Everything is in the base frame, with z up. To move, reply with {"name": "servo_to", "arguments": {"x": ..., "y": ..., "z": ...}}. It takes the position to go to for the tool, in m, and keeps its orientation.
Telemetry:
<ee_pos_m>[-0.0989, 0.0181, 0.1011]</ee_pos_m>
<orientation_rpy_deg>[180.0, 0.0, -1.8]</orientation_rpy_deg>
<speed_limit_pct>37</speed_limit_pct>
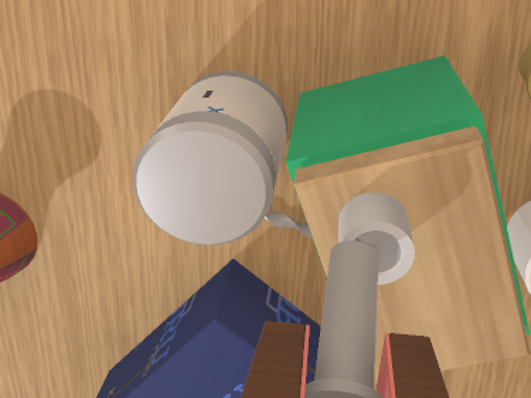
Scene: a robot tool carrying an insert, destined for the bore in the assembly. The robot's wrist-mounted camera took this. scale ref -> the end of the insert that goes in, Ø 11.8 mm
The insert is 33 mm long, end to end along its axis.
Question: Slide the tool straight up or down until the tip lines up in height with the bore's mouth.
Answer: {"name": "servo_to", "arguments": {"x": -0.0989, "y": 0.0181, "z": 0.0978}}

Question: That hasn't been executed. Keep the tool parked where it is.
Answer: {"name": "servo_to", "arguments": {"x": -0.0989, "y": 0.0181, "z": 0.1011}}
